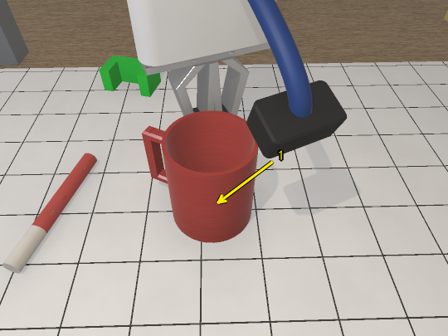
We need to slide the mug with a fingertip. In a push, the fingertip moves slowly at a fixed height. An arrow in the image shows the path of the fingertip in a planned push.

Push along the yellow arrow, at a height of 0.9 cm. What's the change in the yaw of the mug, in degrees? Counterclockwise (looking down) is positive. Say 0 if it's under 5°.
-29
